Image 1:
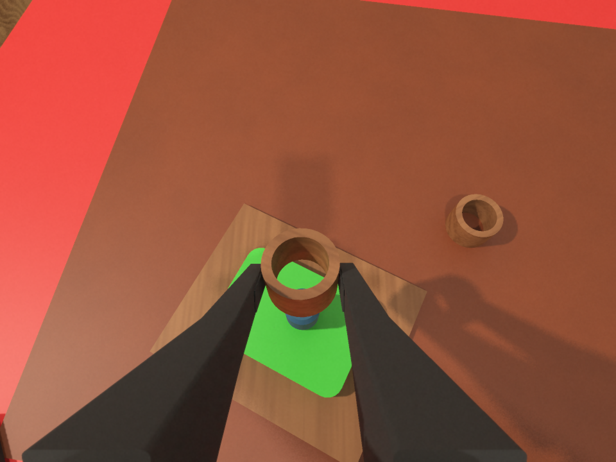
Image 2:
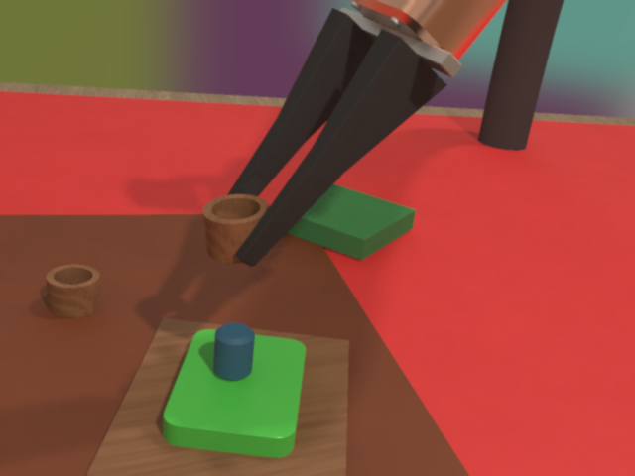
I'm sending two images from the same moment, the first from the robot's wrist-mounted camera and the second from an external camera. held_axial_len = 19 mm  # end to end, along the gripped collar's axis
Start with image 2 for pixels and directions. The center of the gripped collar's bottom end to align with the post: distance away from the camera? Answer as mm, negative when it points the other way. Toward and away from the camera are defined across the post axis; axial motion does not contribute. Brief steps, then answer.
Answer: Lower end at (239, 247), post at (235, 330)
Gap along the axis ≈ 41.5 mm
Pushed straight on, it lands at (233, 330)
Its miss has a component of 0.0 px towards the camera
Scale that way ≈ 1.15 px/mm
Offset = 0.0 / 1.15 = 0.0 mm
Answer: 0.0
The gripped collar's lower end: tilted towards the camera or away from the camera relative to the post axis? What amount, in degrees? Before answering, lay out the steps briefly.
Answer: Lower end at (239, 247)
10 mm back along its center line: (237, 227)
If it were straight, that would be at (240, 226)
The difference has a component of 0.7 px towards the camera
At about 0.93 px/mm, that's 0.7 / 0.93 = 0.8 mm
Its top leans asin(0.8 / 10) = 5° that way, so its lower end points away from the camera
Answer: 5° away
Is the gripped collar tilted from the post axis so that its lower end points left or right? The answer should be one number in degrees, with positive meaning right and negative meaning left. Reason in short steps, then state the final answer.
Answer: Lower end at (239, 247)
10 mm back along its center line: (237, 227)
If it were straight, that would be at (240, 226)
The difference has a component of 3.0 px left
At about 2.36 px/mm, that's 3.0 / 2.36 = 1.3 mm
Its top leans asin(1.3 / 10) = 7° that way, so its lower end points right
Answer: +7
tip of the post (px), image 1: (302, 305)
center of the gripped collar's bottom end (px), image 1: (302, 283)
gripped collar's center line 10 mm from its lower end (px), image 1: (301, 272)
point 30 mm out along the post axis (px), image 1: (301, 291)
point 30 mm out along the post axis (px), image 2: (239, 271)
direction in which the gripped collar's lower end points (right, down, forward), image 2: [0.02, 0.87, 0.48]
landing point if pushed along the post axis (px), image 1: (302, 303)
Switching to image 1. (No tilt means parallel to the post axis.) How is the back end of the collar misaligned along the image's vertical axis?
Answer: Tilted up
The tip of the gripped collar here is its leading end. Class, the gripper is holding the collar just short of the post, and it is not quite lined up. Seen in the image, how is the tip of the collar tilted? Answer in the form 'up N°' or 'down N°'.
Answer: down 8°
